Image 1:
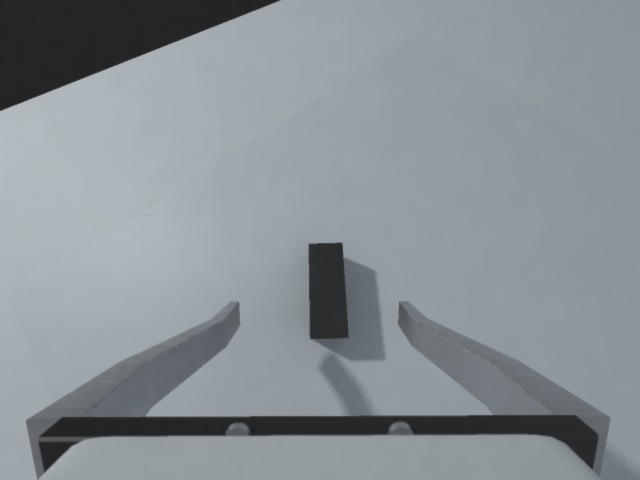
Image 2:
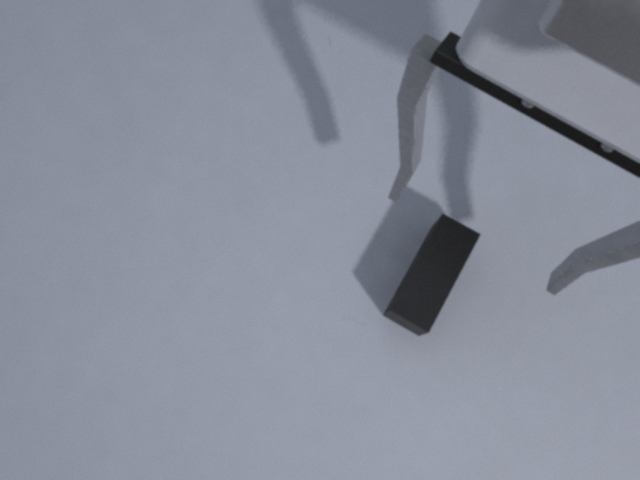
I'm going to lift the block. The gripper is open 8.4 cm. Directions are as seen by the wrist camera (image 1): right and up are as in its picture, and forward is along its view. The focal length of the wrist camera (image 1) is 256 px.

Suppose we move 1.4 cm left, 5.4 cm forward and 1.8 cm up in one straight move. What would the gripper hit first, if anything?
Nothing

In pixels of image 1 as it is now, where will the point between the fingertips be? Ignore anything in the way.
(300, 268)

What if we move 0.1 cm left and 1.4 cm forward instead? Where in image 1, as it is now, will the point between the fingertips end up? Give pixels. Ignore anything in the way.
(316, 306)

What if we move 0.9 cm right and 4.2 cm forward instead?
(331, 295)

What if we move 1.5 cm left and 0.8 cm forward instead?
(292, 309)

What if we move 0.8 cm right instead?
(334, 313)

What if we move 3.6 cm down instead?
(319, 380)

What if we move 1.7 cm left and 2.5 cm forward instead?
(292, 301)

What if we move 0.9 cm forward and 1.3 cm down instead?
(319, 332)
